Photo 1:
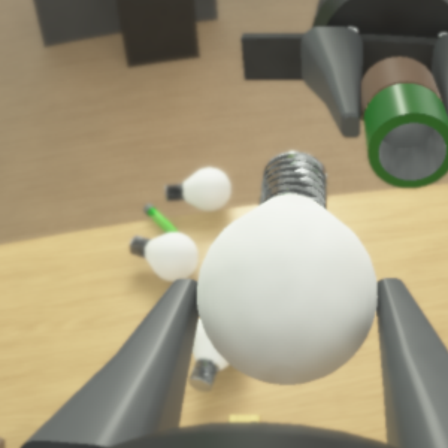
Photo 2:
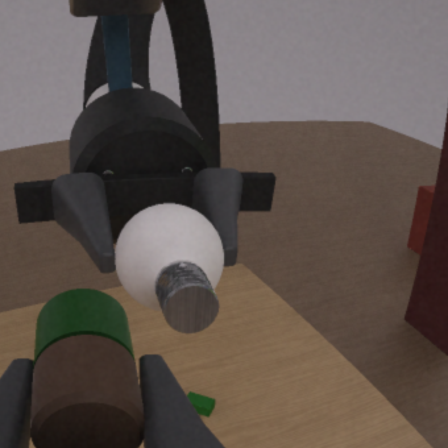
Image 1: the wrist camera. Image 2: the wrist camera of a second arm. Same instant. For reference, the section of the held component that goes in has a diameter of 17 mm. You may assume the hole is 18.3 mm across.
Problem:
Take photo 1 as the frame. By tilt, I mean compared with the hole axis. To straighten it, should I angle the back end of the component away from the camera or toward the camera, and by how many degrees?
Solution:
Toward the camera, 6 degrees

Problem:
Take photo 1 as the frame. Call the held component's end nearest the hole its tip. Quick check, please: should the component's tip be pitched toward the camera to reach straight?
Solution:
No

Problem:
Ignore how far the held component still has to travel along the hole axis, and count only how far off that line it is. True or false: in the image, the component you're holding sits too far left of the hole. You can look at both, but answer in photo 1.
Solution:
True

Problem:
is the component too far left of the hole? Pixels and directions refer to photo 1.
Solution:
yes
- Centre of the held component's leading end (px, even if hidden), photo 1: (295, 175)
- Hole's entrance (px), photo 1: (412, 152)
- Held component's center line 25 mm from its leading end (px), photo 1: (290, 245)
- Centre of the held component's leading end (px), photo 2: (192, 310)
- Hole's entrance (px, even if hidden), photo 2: (82, 327)
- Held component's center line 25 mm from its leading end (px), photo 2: (176, 274)
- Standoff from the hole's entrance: 8.0 mm
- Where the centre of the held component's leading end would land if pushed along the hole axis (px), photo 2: (197, 326)
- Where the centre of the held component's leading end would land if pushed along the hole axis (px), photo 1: (296, 158)
